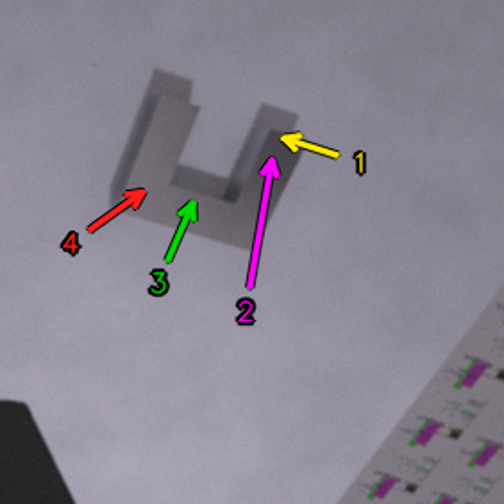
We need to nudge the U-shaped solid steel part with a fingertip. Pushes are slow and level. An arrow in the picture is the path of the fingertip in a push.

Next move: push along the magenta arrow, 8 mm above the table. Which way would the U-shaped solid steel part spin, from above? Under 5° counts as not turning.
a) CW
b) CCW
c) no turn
b

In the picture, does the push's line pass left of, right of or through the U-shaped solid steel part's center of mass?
Right of it

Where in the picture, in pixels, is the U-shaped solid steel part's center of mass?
[199, 183]

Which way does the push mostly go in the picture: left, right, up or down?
up
